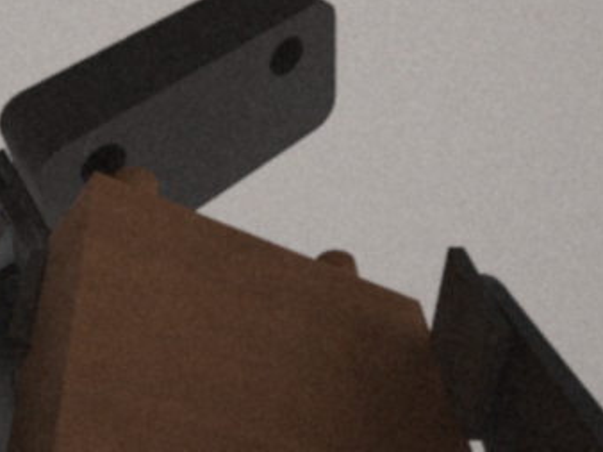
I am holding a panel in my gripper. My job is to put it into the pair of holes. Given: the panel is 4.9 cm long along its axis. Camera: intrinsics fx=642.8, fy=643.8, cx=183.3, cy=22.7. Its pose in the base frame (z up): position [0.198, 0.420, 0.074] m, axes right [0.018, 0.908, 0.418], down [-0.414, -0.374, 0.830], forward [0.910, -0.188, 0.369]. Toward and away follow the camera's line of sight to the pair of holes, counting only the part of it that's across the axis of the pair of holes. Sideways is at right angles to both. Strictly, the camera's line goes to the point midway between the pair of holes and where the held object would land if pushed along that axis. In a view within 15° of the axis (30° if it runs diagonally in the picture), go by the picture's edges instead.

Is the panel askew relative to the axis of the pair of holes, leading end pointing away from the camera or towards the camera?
Away
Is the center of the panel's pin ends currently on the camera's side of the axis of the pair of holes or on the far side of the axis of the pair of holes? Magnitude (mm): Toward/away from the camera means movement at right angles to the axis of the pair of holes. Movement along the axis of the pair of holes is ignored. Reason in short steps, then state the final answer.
Leading end at (238, 223), pair of holes at (201, 107)
Gap along the axis ≈ 13.9 mm
Pushed straight in, it lands at (188, 171)
Its miss has a component of 34.4 px away from the camera
Scale that way ≈ 3.6 px/mm
Offset = 34.4 / 3.6 = 9.6 mm
Final answer: 9.6 mm to the far side
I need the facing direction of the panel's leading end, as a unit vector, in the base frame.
[0.99, 0.03, -0.13]
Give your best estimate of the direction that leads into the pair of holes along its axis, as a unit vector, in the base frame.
[0.81, -0.48, -0.33]
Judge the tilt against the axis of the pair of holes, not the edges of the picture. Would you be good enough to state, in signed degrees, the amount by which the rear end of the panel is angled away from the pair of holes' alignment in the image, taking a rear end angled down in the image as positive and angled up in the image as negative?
+28°
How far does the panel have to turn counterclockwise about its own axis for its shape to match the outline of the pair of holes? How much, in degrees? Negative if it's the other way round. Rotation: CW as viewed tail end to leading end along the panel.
39
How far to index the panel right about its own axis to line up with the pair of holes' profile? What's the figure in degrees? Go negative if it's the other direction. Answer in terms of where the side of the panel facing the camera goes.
-39
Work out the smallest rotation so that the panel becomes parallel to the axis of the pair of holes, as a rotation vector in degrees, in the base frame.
[-5, 13, -31]
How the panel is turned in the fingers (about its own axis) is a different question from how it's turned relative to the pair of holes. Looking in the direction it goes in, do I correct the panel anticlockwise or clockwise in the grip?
anticlockwise
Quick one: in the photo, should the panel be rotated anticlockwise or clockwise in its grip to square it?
It should be rotated anticlockwise in its grip.
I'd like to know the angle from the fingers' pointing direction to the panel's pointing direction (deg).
9
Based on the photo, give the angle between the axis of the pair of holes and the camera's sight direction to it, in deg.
51
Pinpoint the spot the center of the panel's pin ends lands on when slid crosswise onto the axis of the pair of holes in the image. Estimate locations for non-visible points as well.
(255, 155)
